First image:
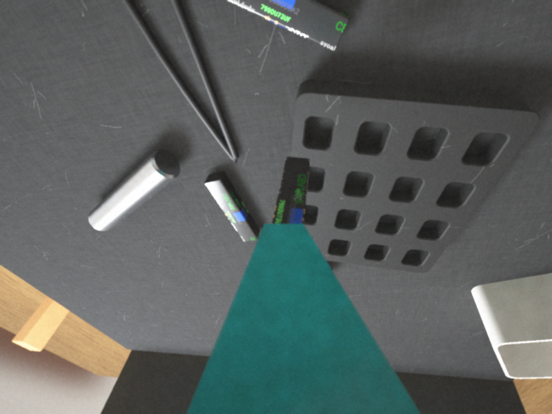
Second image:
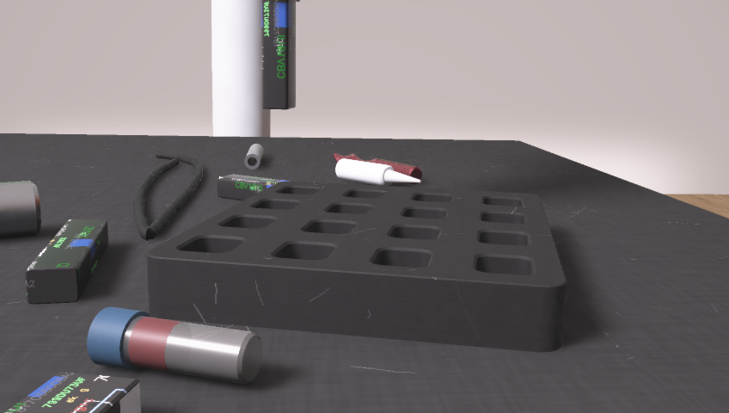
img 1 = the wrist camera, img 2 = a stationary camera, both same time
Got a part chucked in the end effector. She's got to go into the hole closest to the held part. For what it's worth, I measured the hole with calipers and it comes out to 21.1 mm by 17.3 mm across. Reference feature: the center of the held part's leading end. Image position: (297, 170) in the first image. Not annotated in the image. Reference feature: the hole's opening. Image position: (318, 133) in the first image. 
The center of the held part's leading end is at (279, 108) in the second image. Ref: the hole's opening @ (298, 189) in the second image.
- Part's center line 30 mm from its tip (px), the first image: (290, 210)

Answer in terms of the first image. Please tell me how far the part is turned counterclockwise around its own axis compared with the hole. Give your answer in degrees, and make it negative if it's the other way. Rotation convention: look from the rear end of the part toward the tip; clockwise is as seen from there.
+1
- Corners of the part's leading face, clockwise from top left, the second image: (262, 108), (272, 107), (295, 107), (286, 109)
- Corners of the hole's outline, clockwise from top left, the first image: (306, 116), (336, 119), (330, 150), (303, 147)
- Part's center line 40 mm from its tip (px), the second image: (279, 20)
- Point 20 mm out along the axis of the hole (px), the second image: (299, 148)
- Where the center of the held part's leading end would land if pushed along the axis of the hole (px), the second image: (279, 188)
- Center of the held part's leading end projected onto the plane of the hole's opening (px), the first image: (303, 132)

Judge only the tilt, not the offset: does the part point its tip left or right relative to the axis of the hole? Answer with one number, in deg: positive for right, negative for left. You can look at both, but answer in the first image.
0
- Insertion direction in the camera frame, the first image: [0.15, -0.69, 0.71]

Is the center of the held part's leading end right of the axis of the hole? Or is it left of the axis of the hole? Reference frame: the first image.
Left

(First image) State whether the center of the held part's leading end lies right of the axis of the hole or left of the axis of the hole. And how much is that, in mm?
Left, 10 mm
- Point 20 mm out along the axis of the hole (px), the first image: (317, 151)
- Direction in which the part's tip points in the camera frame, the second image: [-0.02, 0.98, 0.20]
